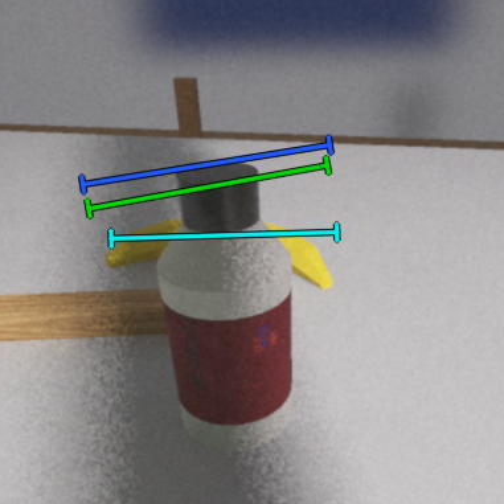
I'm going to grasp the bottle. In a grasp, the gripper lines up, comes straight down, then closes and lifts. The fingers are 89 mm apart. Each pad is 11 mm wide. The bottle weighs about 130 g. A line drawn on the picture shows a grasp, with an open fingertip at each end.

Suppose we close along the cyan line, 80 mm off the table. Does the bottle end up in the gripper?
No
